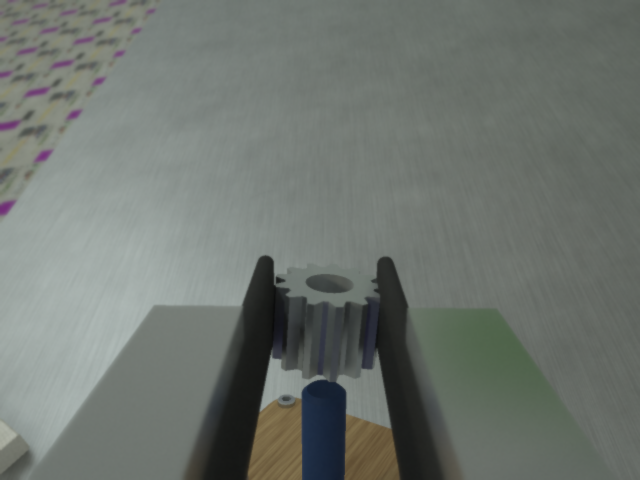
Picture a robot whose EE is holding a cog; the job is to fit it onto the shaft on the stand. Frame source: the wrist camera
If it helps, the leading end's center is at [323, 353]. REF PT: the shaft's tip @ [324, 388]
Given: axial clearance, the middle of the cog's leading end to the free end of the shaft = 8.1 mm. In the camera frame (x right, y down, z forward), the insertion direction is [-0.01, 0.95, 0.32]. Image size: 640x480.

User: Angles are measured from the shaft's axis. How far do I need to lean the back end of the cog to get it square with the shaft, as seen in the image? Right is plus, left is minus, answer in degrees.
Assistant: -3.8°

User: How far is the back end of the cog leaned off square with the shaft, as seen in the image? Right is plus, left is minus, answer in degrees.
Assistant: 3.8°

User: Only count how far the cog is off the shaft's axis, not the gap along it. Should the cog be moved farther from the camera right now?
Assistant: No

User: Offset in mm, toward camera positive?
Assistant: -2.3 mm
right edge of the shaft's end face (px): [341, 388]
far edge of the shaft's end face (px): [324, 379]
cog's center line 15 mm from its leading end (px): [328, 293]
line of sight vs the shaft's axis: 57.6°
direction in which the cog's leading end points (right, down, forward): [-0.07, 0.94, 0.32]
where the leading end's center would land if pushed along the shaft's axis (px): [323, 383]
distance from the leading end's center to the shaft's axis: 2.3 mm
